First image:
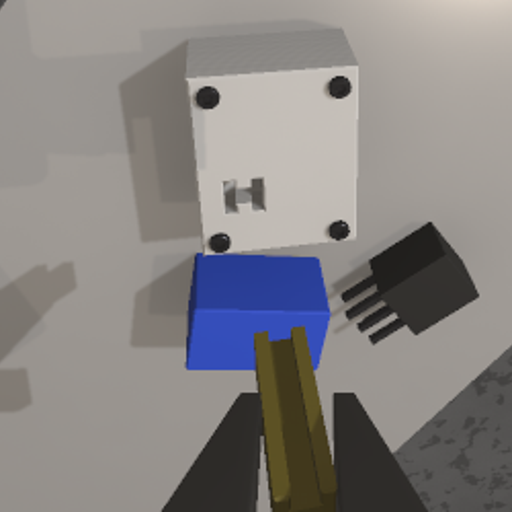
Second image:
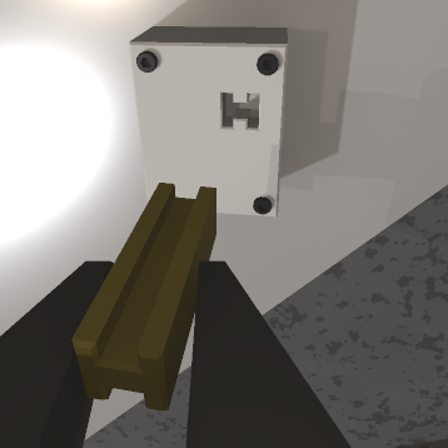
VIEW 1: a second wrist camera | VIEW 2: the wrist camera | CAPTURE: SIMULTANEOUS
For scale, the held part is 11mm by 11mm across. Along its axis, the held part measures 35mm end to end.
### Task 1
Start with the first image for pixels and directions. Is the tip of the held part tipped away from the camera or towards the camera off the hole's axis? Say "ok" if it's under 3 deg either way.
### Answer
ok
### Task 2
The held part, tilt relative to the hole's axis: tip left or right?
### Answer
left
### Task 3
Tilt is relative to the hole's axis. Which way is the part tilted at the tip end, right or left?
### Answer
Left
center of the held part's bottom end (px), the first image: (279, 346)
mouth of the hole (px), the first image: (243, 197)
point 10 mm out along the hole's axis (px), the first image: (245, 220)
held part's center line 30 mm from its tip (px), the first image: (301, 485)
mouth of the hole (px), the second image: (240, 111)
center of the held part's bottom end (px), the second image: (189, 207)
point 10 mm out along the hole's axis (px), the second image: (237, 124)
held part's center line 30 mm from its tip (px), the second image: (135, 342)
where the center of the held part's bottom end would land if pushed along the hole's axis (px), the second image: (223, 110)
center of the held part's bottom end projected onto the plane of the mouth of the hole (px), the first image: (262, 195)
